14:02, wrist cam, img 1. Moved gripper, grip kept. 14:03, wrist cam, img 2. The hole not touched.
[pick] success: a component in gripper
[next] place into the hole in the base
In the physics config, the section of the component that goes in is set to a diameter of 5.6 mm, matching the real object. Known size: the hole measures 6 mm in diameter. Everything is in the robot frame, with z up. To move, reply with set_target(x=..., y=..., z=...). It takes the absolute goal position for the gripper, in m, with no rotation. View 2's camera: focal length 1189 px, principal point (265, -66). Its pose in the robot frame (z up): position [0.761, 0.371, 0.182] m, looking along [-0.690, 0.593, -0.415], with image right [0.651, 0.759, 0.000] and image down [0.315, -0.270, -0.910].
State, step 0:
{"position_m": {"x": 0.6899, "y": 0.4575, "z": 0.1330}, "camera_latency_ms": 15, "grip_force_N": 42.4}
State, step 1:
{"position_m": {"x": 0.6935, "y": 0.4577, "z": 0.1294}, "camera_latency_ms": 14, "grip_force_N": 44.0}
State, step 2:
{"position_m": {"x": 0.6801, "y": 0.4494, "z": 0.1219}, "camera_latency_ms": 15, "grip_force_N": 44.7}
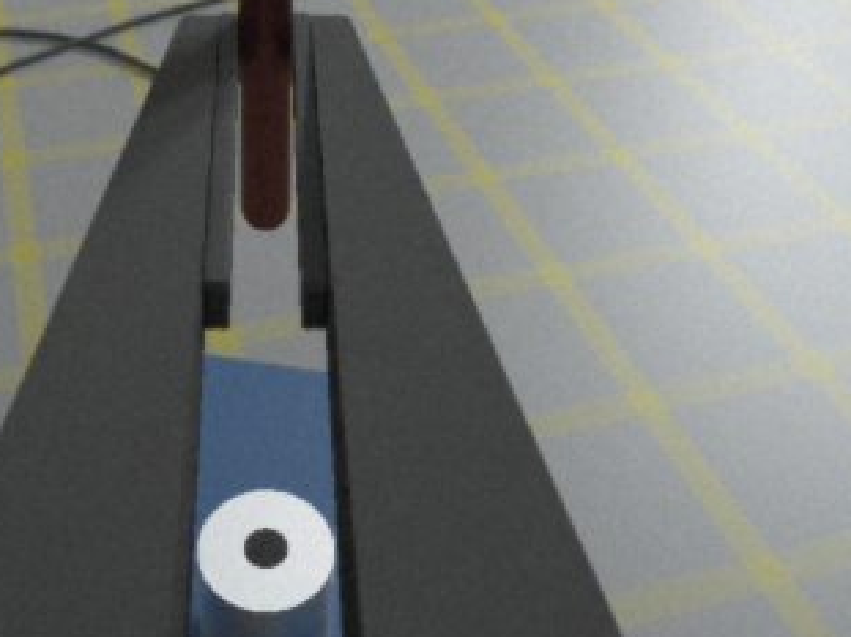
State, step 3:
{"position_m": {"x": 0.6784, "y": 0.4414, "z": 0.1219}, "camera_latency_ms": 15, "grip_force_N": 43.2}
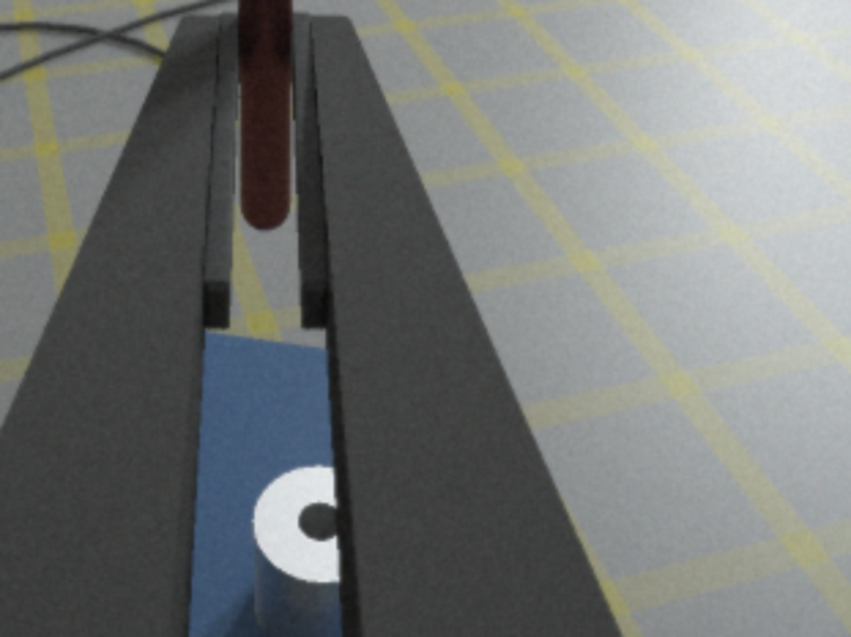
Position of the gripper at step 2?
{"x": 0.6801, "y": 0.4494, "z": 0.1219}
